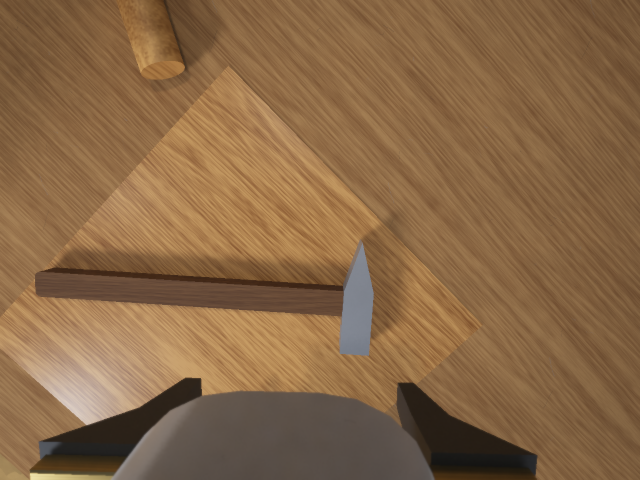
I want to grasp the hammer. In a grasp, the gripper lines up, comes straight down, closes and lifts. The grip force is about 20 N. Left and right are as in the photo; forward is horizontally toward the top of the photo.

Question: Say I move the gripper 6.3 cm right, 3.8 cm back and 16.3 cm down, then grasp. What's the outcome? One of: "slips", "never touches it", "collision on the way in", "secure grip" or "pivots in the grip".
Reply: collision on the way in

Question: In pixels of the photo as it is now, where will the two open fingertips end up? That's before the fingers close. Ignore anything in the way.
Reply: (352, 327) and (438, 329)

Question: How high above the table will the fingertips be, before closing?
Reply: 0.6 cm

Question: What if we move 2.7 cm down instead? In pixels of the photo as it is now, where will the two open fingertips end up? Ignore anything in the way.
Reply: (223, 356) and (385, 359)

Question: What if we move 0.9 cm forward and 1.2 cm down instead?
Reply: (211, 352) and (391, 355)

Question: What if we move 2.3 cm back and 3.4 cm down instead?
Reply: (229, 396) and (381, 399)

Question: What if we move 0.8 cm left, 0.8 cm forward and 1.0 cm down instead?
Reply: (189, 354) and (372, 358)

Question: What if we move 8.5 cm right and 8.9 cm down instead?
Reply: (397, 311) and (516, 313)

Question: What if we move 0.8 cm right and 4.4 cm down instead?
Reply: (250, 340) and (397, 343)

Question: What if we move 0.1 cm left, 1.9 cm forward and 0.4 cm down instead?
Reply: (199, 334) and (392, 338)
